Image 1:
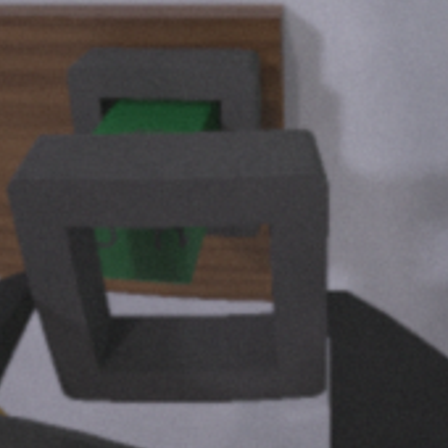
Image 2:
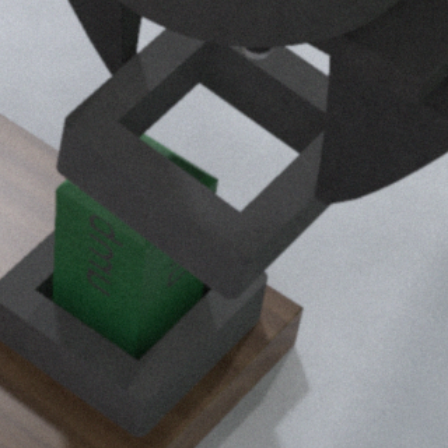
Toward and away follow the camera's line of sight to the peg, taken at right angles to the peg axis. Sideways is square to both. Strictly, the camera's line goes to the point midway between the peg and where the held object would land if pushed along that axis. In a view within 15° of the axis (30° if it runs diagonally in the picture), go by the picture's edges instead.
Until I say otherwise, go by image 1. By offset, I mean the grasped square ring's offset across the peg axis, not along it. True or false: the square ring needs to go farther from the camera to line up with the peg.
True
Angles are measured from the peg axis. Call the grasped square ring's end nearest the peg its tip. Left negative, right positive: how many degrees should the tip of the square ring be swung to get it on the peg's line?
6.8°
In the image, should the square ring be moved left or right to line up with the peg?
Left
